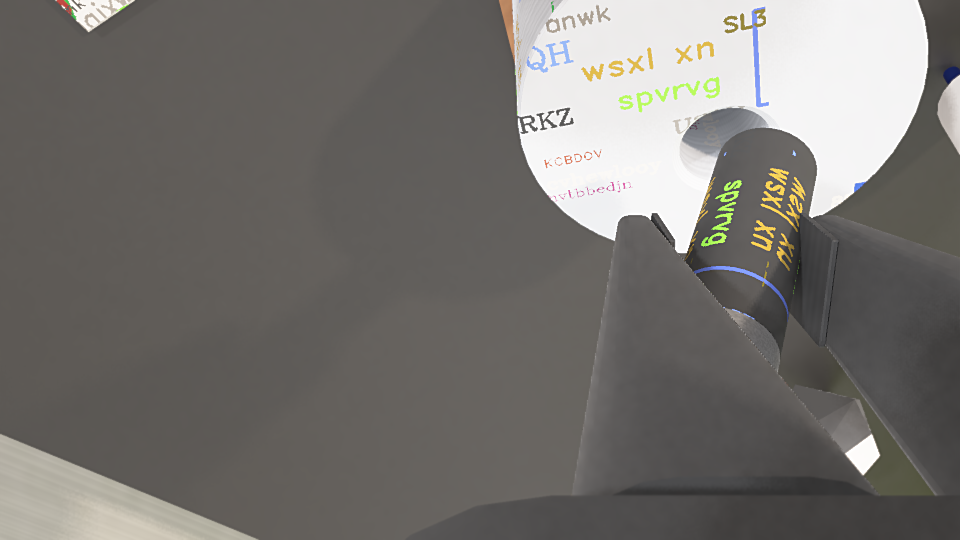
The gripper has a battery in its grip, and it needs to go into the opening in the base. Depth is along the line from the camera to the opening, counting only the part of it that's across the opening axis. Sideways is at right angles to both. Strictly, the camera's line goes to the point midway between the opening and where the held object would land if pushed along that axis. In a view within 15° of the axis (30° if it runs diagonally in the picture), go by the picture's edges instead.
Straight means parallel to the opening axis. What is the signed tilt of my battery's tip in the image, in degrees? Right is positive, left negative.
19°

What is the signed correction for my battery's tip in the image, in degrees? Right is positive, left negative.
-19°

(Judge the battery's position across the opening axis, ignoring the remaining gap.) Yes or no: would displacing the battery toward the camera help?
No
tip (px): [766, 167]
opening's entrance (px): [726, 150]
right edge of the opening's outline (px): [772, 135]
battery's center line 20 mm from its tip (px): [748, 234]
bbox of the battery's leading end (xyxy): [717, 126, 817, 205]
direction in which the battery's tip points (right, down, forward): [0.35, -0.66, 0.67]
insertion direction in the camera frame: [0.00, -0.70, 0.72]
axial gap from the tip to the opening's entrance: 24.7 mm
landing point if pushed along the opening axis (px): [740, 93]
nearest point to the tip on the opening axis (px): [749, 225]
